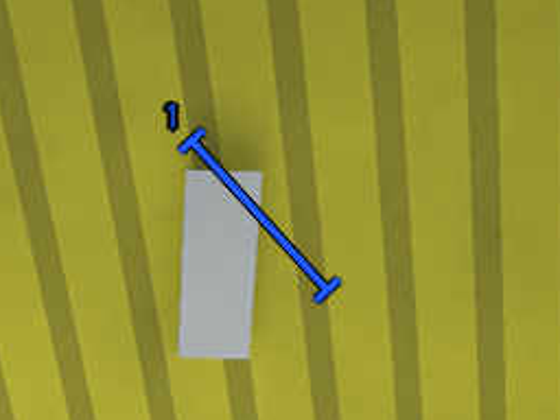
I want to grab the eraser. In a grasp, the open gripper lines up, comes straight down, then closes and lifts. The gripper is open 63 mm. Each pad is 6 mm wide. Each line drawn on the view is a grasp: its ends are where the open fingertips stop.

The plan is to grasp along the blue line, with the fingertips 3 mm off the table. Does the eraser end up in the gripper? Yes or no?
No
